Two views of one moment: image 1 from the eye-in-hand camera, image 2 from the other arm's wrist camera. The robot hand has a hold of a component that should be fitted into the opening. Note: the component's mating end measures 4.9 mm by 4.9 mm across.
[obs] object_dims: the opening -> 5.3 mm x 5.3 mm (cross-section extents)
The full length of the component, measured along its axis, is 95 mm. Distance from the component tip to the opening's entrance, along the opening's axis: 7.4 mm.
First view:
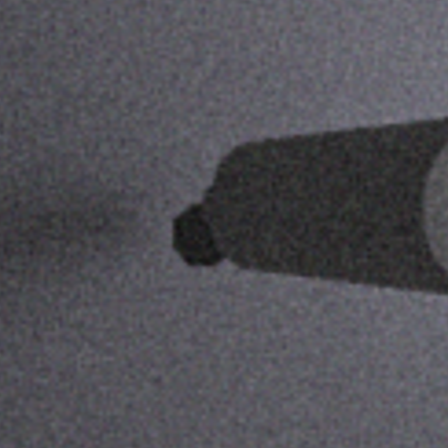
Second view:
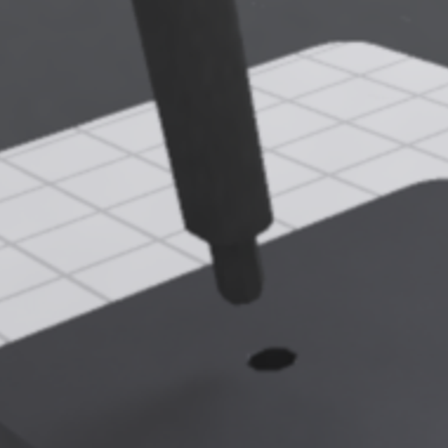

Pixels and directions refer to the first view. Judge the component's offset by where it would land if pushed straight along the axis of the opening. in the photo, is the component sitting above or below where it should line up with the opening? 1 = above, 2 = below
1
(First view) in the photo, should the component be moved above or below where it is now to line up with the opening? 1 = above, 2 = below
2
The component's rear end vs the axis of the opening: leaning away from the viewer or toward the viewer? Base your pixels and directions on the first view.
toward
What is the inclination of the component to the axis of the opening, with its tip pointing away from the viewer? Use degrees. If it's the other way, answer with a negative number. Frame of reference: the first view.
6
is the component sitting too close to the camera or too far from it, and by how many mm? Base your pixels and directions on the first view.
too close to the camera, 0.9 mm
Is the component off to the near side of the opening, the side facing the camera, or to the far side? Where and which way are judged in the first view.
near
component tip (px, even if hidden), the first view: (227, 205)
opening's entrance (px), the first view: (203, 235)
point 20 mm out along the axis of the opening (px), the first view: (307, 232)
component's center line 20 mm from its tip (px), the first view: (311, 205)
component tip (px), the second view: (243, 295)
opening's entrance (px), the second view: (271, 359)
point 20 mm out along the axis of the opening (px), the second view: (252, 189)
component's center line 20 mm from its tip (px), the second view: (209, 128)
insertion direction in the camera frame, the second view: [0.09, 0.86, 0.51]
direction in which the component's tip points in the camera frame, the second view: [0.15, 0.80, 0.57]
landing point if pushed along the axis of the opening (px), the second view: (250, 355)
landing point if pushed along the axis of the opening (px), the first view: (192, 207)
